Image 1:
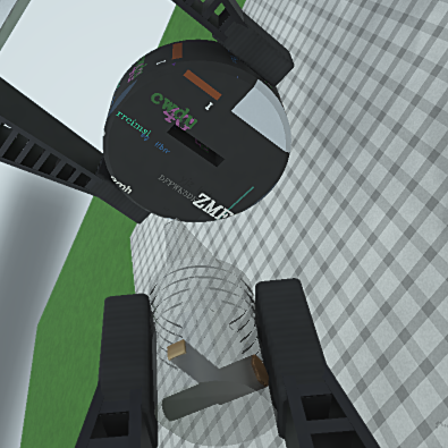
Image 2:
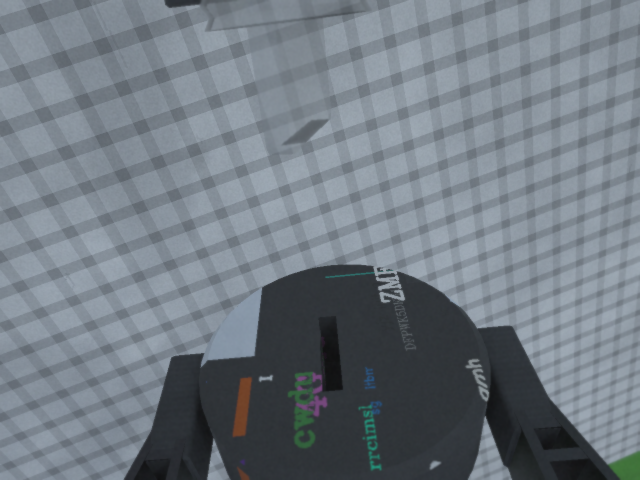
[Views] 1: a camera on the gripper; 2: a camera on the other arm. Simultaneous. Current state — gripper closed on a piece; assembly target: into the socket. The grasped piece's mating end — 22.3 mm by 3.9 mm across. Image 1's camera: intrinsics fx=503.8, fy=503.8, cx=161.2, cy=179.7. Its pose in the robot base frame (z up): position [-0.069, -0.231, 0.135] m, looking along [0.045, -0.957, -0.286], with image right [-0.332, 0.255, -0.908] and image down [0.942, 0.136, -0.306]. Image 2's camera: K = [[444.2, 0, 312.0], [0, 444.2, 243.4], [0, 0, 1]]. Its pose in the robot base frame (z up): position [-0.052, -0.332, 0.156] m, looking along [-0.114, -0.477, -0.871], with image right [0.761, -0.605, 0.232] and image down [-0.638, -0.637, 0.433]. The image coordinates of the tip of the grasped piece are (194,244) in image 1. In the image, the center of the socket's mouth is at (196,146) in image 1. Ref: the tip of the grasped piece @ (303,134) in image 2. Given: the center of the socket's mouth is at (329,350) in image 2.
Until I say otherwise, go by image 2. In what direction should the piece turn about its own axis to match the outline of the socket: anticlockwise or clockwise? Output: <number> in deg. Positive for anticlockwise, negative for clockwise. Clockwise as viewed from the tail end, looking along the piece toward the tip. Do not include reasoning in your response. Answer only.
17
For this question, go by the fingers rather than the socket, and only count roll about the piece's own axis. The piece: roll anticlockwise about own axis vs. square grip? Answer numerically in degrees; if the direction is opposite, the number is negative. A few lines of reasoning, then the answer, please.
Across its tip, its midline runs from (292,135) to (314,134)
Square in the fingers, that would run from (295,133) to (311,135)
So it's rolled about 28° anticlockwise
So: 28
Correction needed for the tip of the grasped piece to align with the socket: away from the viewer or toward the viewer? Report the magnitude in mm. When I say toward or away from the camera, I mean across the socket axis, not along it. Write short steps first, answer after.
Image 2: tip at (303,134), socket at (329,350)
Image 1: tip at (194,244), socket at (196,146)
Let g be the gap along the axis, d the offset away from image 2's camera, and s the offset to the right in image 2
s ≈ -0.1 mm
In image 2 it looks 34.6 mm out along the axis: 0.68 g + 0.73 d = 34.6
In image 1 it looks -1.5 mm across the axis (right is positive): 0.77 d - 0.63 s = -1.5
Solving: g = 53.1 mm, d = -2.0 mm
So: Away, 2.0 mm
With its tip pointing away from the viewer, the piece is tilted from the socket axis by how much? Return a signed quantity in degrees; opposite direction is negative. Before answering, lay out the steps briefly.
If it were straight, the piece would be seen about 71° from end-on
It's seen about 76° from end-on
Its tail end leans 76 - 71 = 5° away from the viewer, so its tip points toward the viewer
So: -5
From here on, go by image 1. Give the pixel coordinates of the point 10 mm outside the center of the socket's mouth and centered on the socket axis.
(196,161)
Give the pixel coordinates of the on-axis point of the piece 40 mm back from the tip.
(213,386)
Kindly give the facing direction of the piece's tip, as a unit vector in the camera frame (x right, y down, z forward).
[-0.05, -0.62, 0.79]
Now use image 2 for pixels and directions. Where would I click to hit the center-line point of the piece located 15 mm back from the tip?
(291,34)
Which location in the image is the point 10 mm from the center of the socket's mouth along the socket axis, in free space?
(326,318)
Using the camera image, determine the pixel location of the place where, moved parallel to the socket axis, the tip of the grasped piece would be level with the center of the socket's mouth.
(330,356)
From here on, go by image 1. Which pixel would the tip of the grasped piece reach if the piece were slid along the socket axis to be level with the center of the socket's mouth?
(192,142)
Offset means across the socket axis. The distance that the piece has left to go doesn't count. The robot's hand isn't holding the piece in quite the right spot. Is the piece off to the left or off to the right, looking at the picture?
It's off to the left.
